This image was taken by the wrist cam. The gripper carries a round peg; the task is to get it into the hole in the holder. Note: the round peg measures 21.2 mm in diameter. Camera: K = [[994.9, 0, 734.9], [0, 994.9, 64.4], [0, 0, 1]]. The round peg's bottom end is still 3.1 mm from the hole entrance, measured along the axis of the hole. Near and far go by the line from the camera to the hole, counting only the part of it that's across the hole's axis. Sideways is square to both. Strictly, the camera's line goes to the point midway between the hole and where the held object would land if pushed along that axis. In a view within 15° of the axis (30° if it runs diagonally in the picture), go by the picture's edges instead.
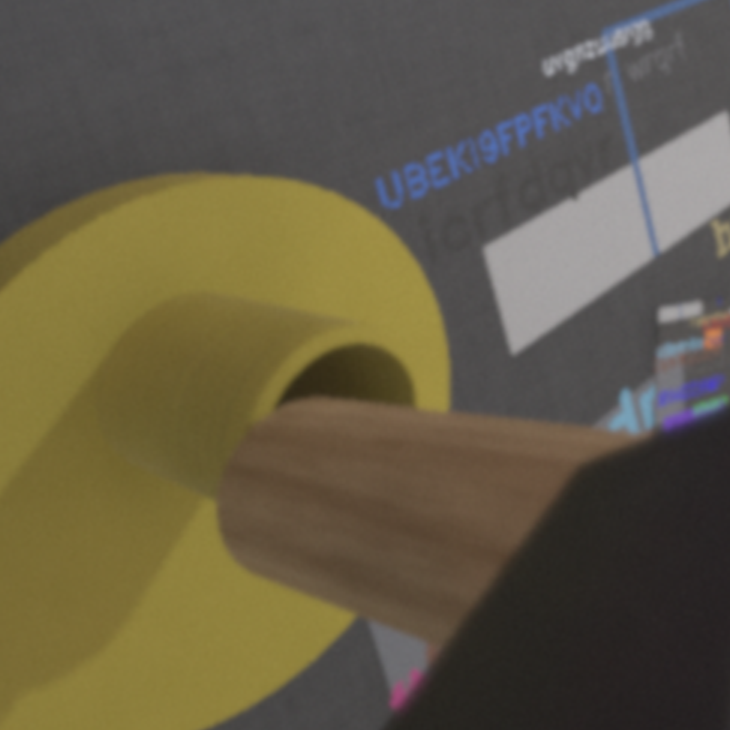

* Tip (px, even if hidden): (297, 485)
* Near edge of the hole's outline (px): (276, 402)
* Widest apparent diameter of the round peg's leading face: 156 px
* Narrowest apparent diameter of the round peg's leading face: 123 px
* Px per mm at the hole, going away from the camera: 6.1
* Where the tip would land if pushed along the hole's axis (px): (284, 479)
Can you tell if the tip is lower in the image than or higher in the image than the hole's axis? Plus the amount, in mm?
8.0 mm lower
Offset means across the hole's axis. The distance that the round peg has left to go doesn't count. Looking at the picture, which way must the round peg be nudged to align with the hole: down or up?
Up
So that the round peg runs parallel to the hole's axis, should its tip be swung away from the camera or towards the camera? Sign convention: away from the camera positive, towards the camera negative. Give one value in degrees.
-8
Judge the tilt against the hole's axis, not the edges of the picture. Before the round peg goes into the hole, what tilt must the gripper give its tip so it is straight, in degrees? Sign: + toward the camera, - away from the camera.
+8°
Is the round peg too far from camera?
No
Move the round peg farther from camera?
Yes
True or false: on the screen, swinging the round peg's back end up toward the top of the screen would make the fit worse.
True
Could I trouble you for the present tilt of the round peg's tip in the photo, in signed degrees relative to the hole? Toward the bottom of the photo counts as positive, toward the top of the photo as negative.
+4°
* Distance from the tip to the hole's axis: 9.4 mm
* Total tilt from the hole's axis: 9°
